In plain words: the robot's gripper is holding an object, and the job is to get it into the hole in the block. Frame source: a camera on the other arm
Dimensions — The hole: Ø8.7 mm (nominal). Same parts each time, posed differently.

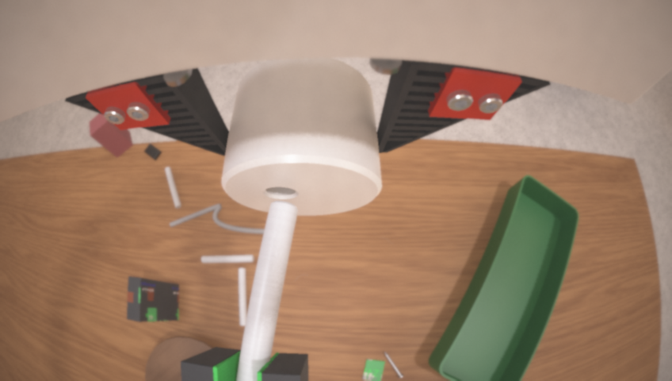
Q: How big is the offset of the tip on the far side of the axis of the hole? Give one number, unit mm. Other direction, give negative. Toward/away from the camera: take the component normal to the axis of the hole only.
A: 1

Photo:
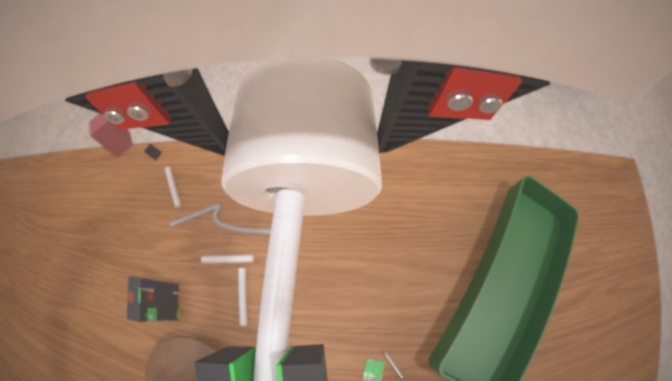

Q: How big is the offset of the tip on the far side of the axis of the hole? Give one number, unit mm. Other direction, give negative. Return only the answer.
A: -2

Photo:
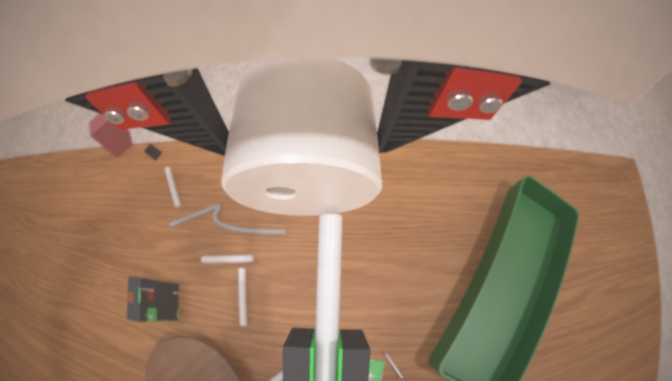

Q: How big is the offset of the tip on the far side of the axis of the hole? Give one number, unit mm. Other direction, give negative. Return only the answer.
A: 20

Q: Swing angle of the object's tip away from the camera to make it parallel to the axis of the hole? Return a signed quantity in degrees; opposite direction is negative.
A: 9

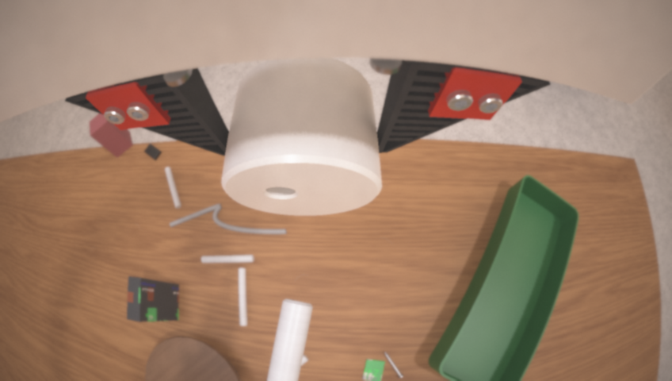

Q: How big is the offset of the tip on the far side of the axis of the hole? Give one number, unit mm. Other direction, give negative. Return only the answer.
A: 0

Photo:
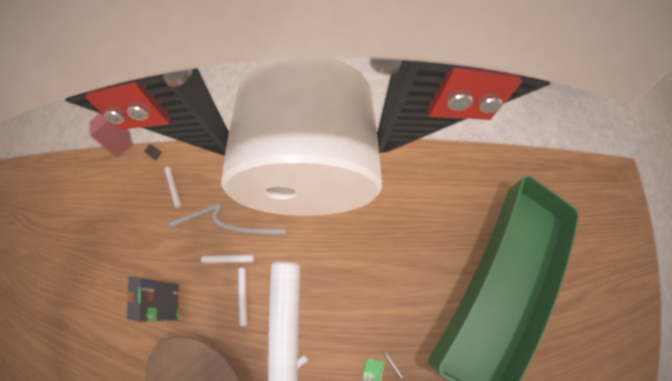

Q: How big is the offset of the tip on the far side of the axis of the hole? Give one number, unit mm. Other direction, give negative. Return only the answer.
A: 3

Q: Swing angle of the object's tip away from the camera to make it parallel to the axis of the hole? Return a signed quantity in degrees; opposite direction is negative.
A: 1

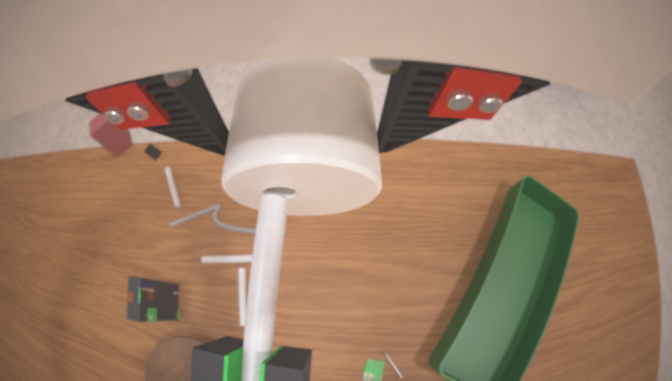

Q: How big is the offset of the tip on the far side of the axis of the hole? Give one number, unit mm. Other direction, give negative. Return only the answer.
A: 2

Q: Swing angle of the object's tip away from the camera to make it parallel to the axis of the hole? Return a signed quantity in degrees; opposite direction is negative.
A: 1
